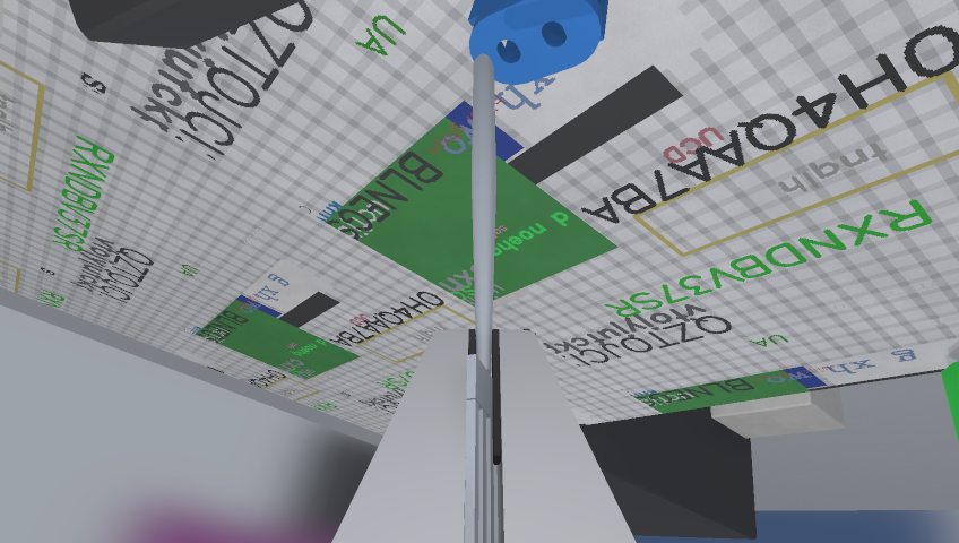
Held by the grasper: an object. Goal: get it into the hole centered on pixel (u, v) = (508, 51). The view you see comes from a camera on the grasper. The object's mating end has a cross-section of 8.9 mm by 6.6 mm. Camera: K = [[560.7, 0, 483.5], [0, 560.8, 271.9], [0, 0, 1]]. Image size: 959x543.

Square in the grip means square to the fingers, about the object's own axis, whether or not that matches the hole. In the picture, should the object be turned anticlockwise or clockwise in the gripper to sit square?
clockwise
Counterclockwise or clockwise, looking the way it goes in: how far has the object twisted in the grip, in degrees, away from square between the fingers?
counterclockwise, 17 degrees
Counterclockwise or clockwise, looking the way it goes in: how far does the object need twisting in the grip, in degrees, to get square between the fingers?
clockwise, 17 degrees
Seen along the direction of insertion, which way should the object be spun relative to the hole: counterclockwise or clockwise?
It should be spun counterclockwise.
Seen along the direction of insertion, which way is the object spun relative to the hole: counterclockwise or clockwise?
It's spun clockwise.
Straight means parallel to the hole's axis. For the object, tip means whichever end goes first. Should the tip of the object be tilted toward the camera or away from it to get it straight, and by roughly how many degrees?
Toward the camera, 5°
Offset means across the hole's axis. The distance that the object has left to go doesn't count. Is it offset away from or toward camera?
Toward
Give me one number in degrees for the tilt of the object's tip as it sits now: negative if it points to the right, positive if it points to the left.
+10°
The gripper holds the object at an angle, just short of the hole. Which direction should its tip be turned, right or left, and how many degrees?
Right, 10 degrees
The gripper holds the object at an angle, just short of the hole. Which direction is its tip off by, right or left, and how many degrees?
Left, 10 degrees
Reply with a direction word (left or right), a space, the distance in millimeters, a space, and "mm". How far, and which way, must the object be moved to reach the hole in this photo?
right 8.0 mm
